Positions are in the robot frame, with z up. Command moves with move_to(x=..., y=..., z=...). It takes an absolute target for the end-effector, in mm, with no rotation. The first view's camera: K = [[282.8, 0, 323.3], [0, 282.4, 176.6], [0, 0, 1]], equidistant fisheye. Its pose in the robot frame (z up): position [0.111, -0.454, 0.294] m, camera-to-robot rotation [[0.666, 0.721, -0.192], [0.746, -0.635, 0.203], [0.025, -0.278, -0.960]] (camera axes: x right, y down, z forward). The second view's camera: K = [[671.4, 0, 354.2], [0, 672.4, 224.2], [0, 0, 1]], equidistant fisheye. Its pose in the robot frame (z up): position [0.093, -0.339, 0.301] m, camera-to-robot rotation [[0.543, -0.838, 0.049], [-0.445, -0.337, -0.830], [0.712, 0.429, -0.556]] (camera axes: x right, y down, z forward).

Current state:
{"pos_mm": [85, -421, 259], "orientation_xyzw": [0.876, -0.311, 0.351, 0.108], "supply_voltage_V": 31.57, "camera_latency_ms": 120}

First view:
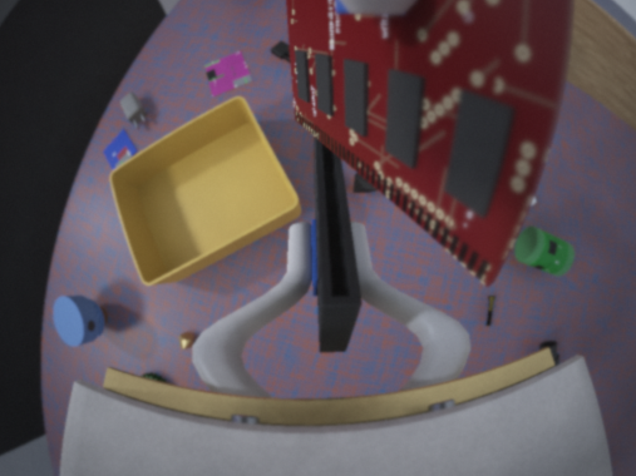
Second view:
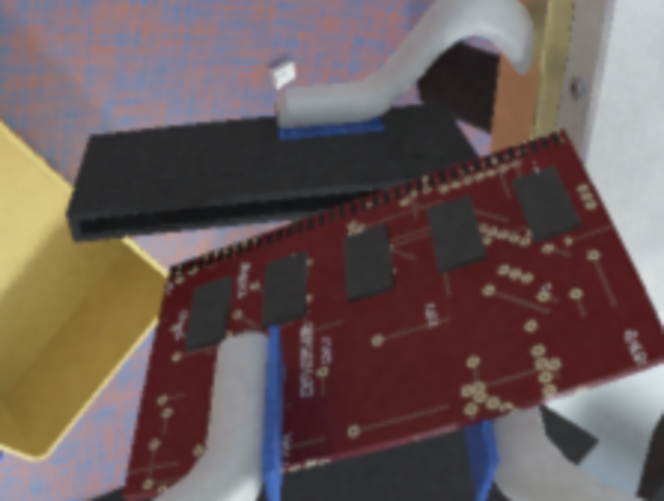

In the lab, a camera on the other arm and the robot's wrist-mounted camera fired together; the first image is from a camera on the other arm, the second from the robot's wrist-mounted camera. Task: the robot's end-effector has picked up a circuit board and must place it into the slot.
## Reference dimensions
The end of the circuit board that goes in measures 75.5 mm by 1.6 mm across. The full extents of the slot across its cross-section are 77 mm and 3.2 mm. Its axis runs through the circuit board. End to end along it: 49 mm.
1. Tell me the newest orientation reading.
[0.876, -0.311, 0.351, 0.108]
